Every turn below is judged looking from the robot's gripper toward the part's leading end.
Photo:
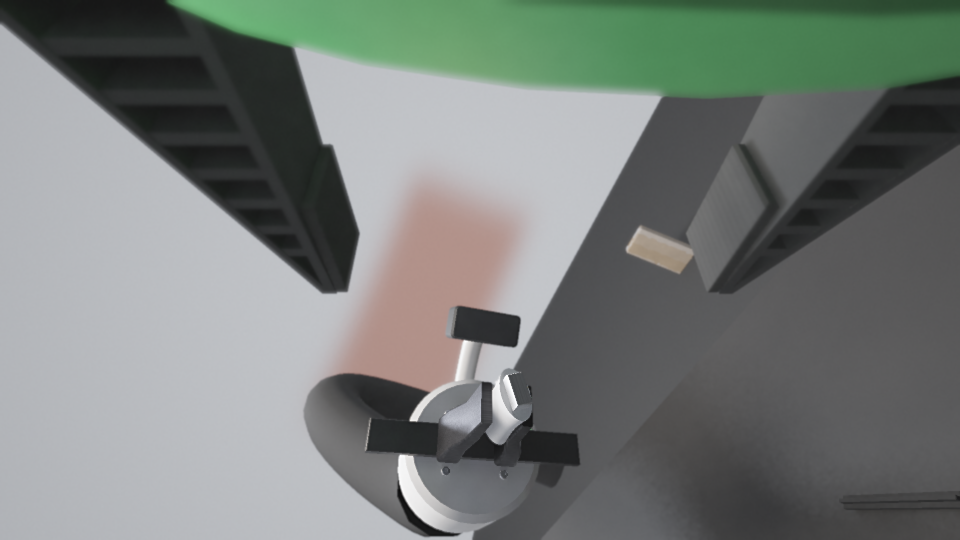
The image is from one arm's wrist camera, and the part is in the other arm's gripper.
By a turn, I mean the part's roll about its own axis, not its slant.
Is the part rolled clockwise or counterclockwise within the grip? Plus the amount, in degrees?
clockwise, 17 degrees
